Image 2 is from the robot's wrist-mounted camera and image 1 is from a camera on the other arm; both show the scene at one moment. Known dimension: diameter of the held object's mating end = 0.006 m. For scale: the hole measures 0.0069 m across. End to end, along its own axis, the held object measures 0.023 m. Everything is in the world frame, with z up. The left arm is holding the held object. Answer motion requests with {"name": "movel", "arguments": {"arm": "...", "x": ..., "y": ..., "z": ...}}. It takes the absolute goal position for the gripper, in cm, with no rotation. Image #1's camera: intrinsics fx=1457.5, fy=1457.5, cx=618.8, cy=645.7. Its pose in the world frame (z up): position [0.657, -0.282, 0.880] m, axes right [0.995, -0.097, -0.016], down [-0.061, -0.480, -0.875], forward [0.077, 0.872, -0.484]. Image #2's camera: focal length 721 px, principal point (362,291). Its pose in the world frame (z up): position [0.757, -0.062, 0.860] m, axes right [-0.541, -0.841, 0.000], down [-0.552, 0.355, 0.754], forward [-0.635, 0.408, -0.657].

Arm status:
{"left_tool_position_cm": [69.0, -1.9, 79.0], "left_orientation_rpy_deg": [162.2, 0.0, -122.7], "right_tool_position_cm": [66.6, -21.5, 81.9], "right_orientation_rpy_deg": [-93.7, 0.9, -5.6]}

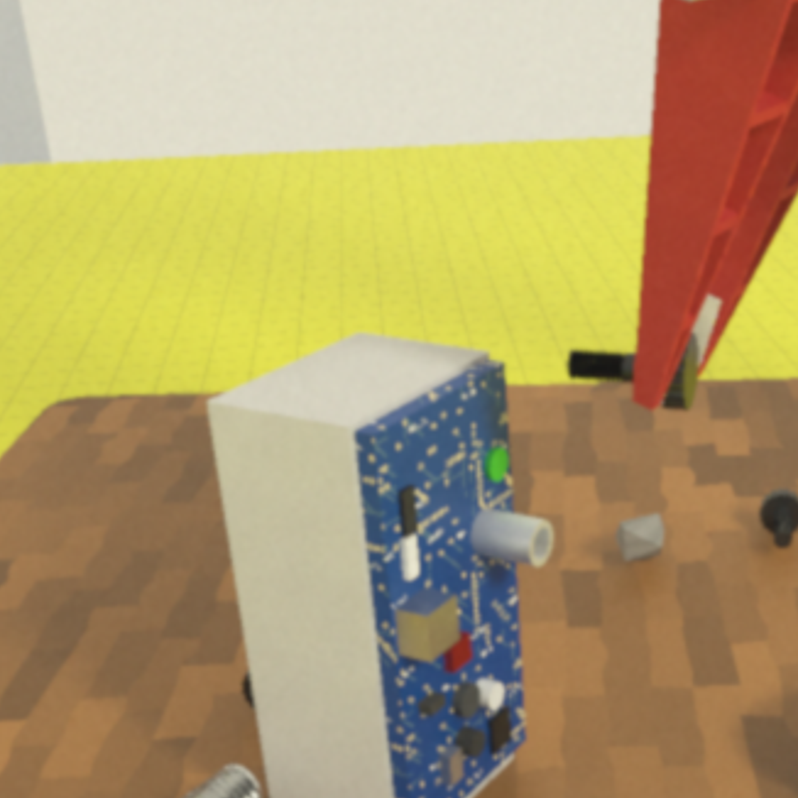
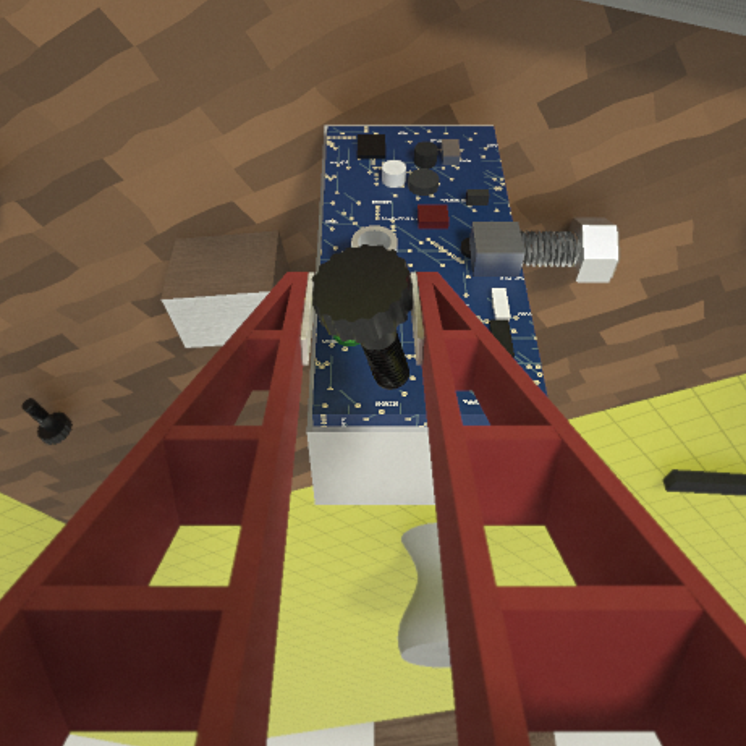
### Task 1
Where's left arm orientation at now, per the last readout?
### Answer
[162.2, 0.0, -122.7]

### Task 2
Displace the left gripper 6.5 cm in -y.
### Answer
{"name": "movel", "arguments": {"arm": "left", "x": 69.0, "y": -8.4, "z": 79.0}}
